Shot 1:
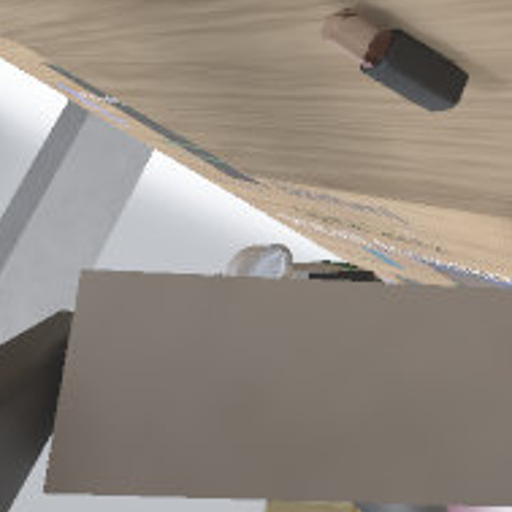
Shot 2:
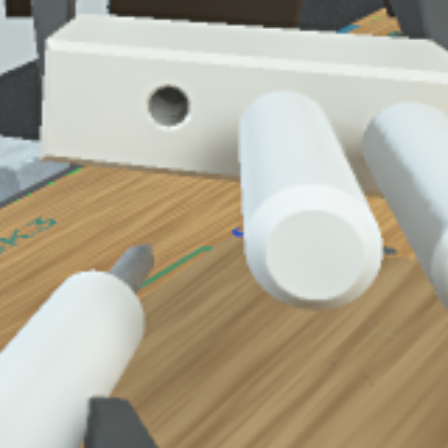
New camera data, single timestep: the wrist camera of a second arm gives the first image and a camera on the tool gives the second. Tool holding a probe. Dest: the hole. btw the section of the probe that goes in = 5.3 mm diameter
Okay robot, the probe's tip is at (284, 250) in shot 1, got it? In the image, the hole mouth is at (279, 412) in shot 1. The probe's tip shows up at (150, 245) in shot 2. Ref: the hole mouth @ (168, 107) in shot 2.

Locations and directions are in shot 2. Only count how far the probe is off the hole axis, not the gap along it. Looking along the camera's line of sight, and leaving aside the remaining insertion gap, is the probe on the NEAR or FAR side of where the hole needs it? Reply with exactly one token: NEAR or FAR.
FAR
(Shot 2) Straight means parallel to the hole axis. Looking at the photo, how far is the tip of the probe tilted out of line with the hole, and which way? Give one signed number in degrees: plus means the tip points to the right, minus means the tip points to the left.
9.2°
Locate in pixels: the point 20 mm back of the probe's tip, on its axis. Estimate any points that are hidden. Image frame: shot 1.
(267, 271)
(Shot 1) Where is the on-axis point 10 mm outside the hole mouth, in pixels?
(280, 414)
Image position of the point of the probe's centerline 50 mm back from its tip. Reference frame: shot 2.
(52, 379)
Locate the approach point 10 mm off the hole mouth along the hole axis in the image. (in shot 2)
(164, 120)
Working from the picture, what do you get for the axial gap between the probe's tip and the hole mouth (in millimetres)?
2 mm
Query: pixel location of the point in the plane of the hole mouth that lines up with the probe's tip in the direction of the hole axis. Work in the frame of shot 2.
(151, 241)
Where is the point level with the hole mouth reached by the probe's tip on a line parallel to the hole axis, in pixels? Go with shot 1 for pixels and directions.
(283, 247)
